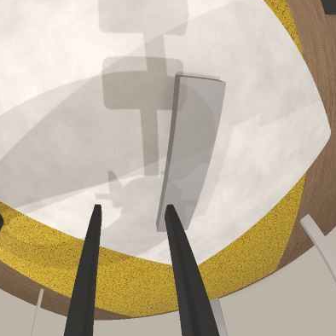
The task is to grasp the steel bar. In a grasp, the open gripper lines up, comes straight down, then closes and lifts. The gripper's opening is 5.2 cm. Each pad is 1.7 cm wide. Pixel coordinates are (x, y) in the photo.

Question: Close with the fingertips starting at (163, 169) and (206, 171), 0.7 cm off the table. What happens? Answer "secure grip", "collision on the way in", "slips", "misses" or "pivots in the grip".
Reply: secure grip
